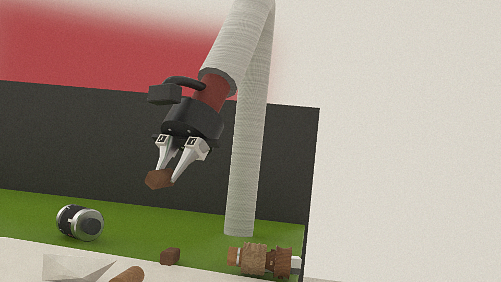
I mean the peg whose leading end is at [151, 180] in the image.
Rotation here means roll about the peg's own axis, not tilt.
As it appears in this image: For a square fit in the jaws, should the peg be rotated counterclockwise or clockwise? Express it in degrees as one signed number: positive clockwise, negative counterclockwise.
-30
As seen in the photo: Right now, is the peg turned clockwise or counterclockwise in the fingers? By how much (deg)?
30° clockwise
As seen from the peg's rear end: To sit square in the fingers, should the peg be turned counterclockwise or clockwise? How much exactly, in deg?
30° clockwise
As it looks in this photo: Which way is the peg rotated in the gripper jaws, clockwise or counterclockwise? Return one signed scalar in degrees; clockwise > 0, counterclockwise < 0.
30
